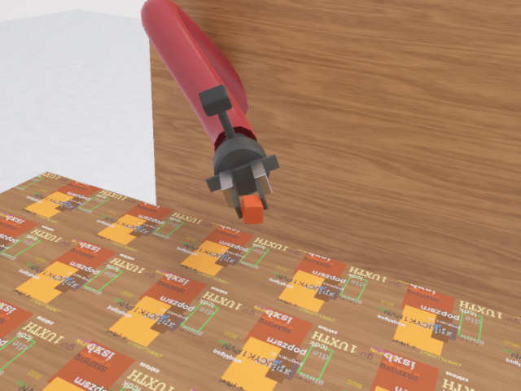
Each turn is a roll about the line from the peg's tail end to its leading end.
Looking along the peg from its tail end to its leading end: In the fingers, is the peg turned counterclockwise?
Yes
